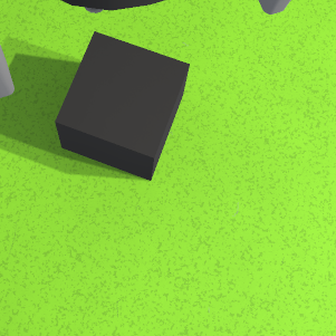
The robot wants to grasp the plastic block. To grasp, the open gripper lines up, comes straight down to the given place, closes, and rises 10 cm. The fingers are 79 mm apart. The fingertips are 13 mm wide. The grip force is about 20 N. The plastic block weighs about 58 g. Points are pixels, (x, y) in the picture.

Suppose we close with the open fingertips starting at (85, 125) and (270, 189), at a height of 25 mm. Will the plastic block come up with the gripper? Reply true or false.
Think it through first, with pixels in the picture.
Way in: a finger hits the plastic block at (79, 125).
Answer: false
